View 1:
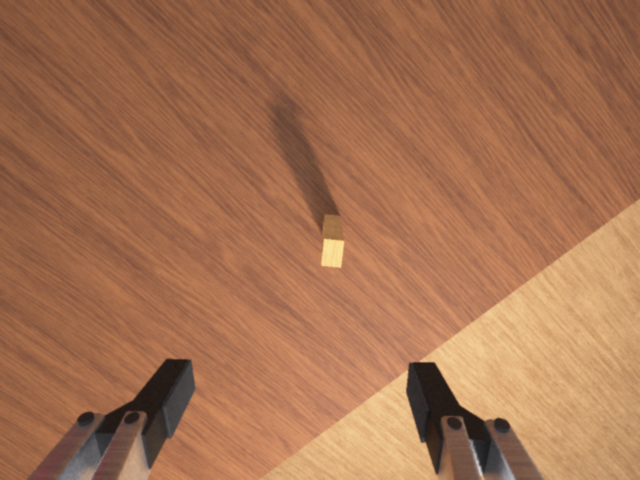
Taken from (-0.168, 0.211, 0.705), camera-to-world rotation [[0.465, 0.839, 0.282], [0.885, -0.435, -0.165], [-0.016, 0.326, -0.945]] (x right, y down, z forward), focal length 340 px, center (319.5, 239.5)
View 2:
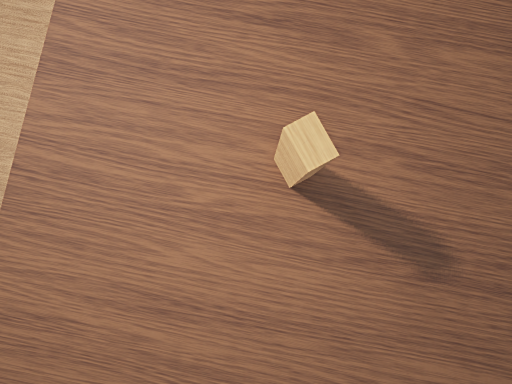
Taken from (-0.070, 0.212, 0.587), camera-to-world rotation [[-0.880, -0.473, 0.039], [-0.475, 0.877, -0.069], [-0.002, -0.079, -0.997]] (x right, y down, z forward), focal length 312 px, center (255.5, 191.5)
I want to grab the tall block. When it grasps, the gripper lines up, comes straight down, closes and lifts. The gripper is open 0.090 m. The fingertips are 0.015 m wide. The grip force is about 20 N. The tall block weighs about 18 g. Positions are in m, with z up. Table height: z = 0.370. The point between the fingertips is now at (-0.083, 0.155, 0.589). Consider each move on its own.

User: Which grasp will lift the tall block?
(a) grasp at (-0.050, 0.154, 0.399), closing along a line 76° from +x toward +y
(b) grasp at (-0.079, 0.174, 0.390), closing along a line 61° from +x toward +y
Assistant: (b)

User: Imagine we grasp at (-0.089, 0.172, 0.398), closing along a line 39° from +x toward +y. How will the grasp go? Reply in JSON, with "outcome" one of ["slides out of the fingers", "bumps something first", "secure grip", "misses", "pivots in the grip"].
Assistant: {"outcome": "secure grip"}

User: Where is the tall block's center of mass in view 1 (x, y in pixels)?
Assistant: (331, 238)

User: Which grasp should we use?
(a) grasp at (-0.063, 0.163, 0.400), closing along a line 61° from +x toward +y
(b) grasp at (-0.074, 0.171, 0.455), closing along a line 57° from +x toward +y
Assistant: (a)

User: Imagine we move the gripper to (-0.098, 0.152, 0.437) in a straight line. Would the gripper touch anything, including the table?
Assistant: No

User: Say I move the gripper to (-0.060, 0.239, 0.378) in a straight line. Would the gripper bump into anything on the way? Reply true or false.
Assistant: true

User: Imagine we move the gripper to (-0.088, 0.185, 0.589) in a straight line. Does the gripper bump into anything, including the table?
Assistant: No.
